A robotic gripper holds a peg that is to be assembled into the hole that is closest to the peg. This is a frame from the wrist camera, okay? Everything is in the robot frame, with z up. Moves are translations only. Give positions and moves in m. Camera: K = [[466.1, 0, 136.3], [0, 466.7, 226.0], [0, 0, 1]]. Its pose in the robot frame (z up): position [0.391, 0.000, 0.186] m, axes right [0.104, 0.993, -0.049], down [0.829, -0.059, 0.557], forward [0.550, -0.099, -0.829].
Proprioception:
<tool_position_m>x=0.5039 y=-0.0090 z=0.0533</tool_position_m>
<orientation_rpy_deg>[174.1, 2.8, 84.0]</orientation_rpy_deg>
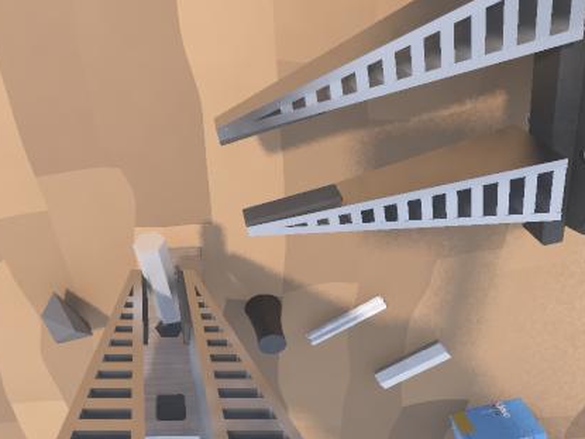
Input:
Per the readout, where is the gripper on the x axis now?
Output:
0.5039 m
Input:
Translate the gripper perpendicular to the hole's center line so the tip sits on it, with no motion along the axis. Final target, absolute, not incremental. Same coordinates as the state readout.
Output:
x=0.5039 y=-0.0099 z=0.0538
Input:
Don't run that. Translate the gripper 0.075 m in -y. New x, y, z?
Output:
x=0.5039 y=-0.0840 z=0.0533
